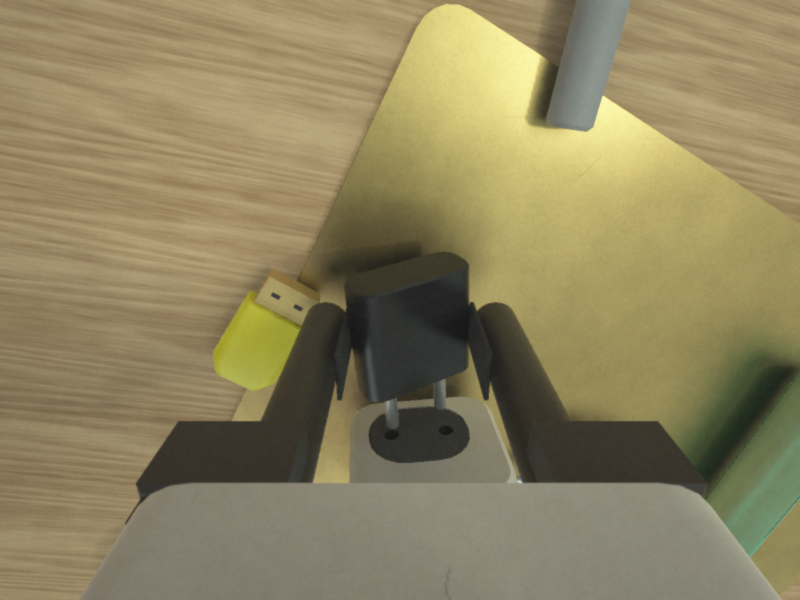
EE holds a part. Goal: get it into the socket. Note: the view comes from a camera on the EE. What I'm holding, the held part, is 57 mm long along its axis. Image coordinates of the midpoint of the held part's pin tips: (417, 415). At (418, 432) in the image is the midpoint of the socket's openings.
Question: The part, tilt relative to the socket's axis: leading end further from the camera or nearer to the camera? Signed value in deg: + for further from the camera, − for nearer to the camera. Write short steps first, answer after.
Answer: Leading end at (417, 415)
50 mm back along its center line: (408, 292)
If it were straight, that would be at (414, 287)
The difference has a component of 4.3 px nearer to the camera
At about 1.36 px/mm, that's 4.3 / 1.36 = 3.2 mm
Its back end leans asin(3.2 / 50) = 4° that way, so its leading end points further from the camera
So: 4

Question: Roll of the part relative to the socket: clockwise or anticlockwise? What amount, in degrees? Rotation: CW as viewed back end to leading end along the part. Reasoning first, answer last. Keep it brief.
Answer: Across its leading end, its midline runs from (387, 427) to (445, 404)
Matched to the socket, that would run from (384, 419) to (449, 412)
So it's rolled about 21° anticlockwise
So: anticlockwise, 21°

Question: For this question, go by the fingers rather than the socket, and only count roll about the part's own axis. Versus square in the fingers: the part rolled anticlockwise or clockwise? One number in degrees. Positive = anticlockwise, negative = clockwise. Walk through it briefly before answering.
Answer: Across its leading end, its midline runs from (387, 427) to (445, 404)
Square in the fingers, that would run from (384, 417) to (449, 414)
So it's rolled about 27° anticlockwise
So: 27

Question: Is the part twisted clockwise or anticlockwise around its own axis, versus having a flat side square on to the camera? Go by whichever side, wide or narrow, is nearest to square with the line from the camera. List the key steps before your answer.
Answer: Across its leading end, its midline runs from (387, 427) to (445, 404)
Square to the camera, that would run from (384, 417) to (449, 413)
So it's rolled about 26° anticlockwise
So: anticlockwise

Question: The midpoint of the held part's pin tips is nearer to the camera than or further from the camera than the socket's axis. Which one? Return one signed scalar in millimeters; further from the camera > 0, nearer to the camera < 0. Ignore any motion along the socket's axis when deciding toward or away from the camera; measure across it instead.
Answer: 5.1

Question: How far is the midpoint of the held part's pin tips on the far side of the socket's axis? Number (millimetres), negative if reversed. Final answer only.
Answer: 5.1

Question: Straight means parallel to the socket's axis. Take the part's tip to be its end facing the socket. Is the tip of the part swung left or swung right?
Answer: It's swung right.

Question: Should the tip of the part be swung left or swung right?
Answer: It should be swung left.

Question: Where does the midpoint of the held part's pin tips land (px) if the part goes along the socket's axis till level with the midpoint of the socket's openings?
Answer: (417, 422)
